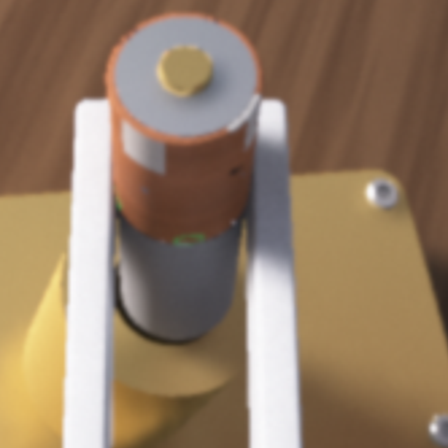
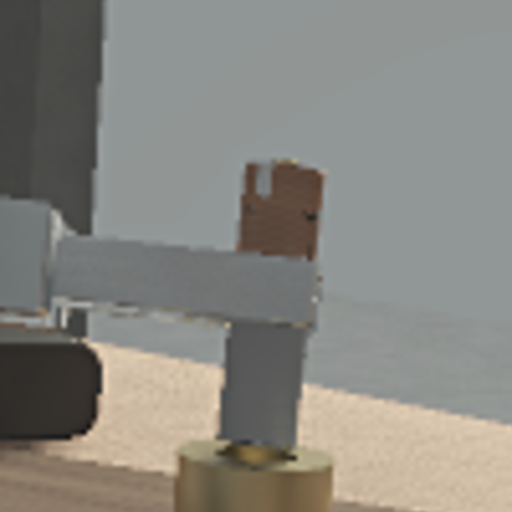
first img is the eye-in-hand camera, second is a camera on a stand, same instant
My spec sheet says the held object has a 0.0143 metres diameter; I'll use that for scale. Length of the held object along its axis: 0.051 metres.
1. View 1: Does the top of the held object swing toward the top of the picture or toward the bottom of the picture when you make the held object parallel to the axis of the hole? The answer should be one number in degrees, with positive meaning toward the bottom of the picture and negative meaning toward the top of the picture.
2
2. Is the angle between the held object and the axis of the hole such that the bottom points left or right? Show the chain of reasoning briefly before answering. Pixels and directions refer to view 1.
Bottom at [177, 288]
50 mm back along its center line: [185, 74]
If it were straight, that would be at [317, 95]
The difference has a component of 127.0 px left
At about 10.55 px/mm, that's 127.0 / 10.55 = 12.0 mm
Its top leans asin(12.0 / 50) = 14° that way, so its bottom points right
=> right
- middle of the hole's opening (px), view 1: [167, 291]
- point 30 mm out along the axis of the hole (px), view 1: [237, 192]
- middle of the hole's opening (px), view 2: [256, 454]
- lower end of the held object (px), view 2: [255, 446]
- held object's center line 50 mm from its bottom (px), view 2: [285, 167]
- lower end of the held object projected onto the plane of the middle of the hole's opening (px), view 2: [254, 455]
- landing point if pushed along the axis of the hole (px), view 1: [174, 293]
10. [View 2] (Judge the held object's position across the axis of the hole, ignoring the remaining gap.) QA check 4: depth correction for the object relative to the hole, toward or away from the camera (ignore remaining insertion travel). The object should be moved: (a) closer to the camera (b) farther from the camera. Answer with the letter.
b
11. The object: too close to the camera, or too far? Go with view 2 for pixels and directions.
Too close
